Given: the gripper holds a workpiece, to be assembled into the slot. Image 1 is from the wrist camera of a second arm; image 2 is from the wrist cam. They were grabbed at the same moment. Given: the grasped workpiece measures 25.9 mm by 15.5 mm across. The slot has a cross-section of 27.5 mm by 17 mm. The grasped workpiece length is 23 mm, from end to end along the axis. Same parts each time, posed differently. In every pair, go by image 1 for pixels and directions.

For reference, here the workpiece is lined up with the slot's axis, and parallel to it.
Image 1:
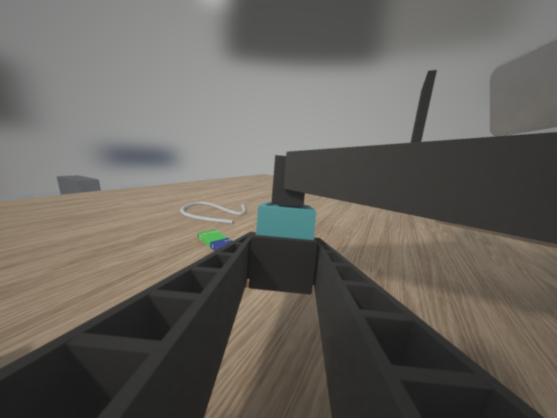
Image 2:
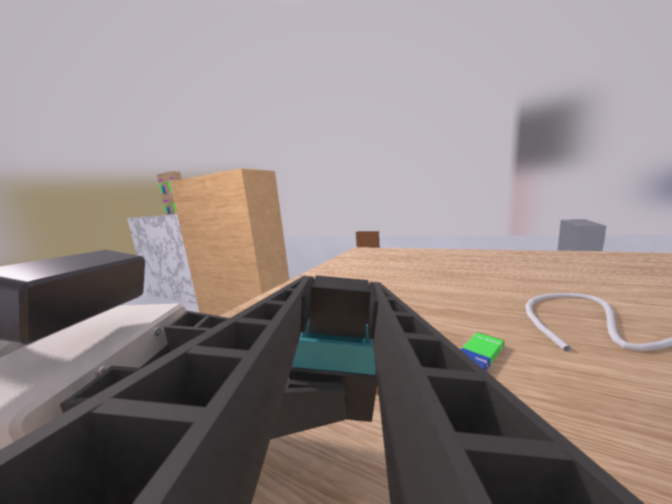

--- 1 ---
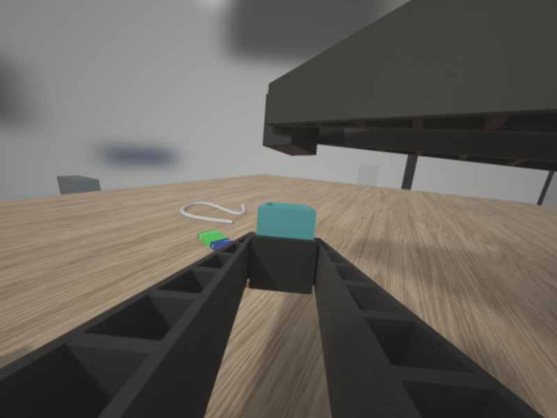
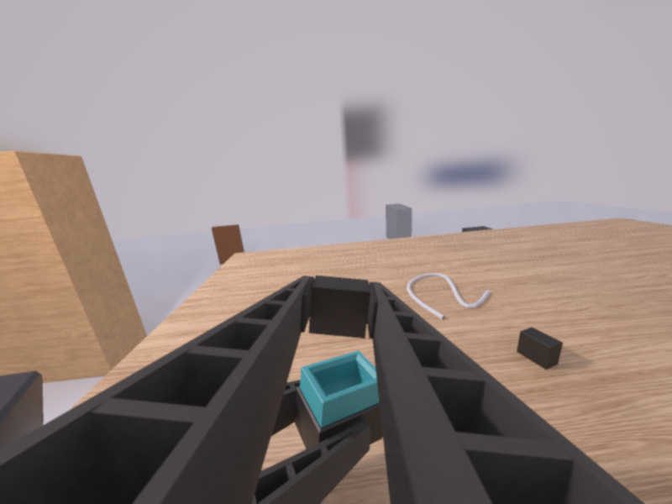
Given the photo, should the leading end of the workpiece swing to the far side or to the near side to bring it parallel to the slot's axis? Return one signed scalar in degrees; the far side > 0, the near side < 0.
0
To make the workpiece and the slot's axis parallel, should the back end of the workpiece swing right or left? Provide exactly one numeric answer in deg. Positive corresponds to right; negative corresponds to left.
0
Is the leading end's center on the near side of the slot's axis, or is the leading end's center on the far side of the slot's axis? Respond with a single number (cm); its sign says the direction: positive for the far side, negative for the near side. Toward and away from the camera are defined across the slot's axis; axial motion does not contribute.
-0.6
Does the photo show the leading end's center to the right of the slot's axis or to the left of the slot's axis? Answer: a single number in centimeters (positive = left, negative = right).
0.1
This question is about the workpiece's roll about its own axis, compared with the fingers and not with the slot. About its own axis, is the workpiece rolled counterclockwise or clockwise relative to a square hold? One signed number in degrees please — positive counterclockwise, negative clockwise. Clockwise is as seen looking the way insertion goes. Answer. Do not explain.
0

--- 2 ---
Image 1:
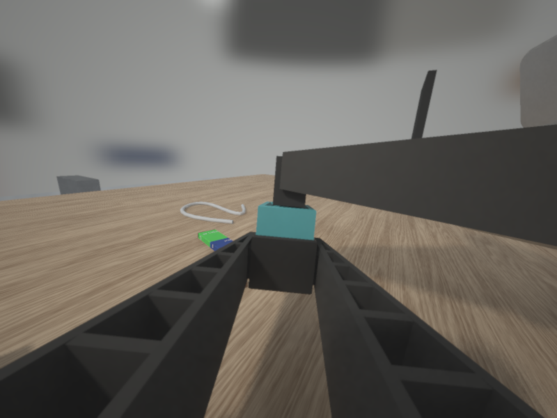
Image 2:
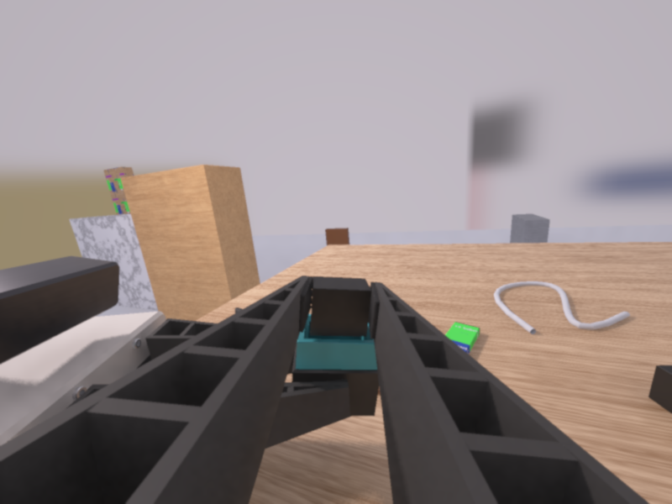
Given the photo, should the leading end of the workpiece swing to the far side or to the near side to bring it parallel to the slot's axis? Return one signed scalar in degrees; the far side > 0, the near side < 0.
0
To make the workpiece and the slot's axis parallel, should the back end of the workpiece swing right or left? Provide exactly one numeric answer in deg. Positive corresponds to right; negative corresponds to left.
0
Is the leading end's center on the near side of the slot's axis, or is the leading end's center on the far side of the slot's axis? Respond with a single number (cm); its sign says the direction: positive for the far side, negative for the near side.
0.0
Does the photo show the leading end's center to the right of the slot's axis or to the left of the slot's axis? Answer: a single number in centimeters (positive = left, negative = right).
-0.1
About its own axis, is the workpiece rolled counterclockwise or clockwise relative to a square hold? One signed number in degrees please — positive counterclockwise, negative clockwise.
7

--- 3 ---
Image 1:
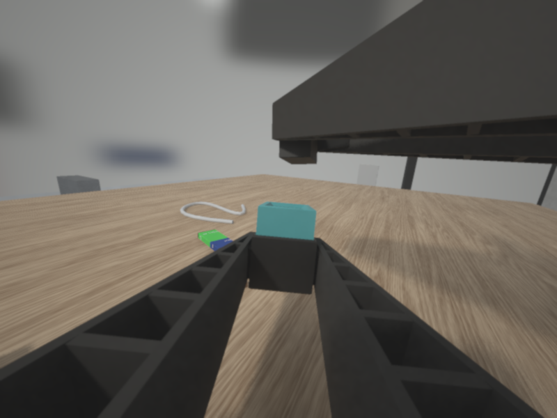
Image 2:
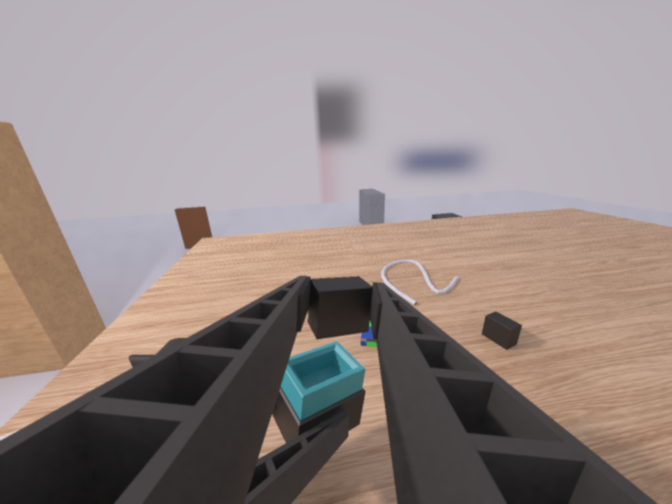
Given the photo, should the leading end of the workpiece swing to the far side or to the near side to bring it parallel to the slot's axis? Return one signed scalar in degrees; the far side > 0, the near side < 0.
0
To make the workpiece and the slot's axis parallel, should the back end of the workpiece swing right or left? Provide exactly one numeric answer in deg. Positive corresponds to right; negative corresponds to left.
3
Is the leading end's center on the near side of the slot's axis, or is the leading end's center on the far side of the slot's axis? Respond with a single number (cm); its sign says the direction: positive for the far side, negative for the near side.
0.3
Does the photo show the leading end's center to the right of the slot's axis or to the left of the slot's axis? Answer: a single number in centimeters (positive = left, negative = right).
-0.4
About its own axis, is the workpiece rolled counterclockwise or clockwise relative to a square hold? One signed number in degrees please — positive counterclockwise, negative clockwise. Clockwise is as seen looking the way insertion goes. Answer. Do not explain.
24

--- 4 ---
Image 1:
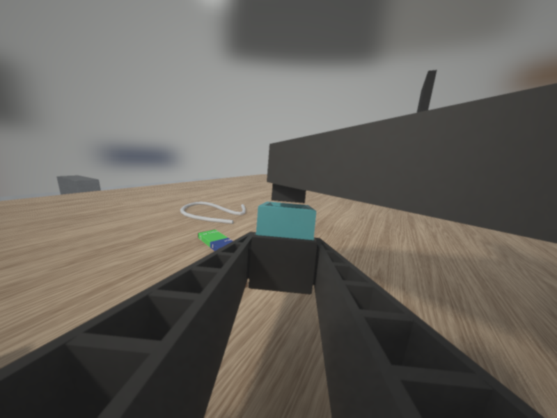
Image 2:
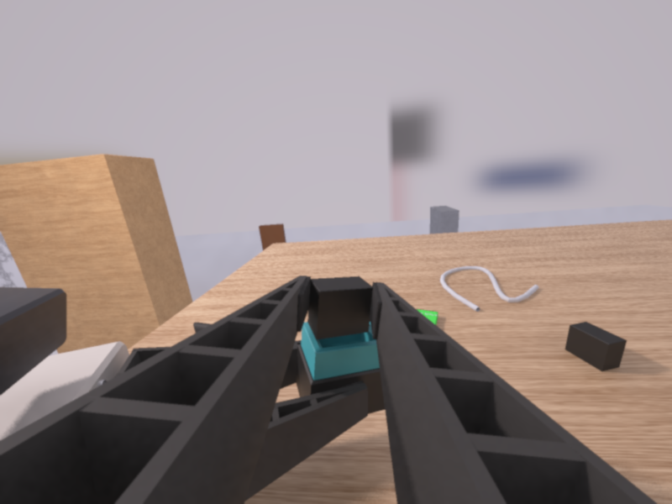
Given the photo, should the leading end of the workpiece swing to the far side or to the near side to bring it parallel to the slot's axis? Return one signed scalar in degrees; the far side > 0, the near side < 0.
0
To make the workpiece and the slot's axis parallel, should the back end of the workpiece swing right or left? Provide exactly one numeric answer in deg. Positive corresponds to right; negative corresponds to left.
0
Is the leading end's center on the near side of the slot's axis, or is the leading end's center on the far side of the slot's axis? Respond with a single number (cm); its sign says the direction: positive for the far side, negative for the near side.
-0.4
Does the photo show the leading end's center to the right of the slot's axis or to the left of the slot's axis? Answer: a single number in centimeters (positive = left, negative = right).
0.0
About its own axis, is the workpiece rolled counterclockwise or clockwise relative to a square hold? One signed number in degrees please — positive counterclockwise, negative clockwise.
23
